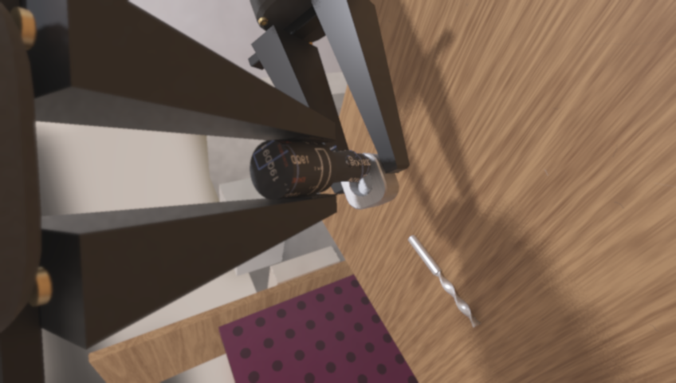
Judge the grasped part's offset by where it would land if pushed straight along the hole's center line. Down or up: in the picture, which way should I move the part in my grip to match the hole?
down
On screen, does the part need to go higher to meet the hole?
No
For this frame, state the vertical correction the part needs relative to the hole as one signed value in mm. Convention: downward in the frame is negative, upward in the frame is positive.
-8 mm
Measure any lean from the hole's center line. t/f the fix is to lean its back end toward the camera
true
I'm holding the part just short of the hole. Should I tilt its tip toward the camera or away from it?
Away from the camera.
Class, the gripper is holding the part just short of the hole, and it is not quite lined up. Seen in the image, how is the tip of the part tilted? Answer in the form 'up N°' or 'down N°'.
up 2°
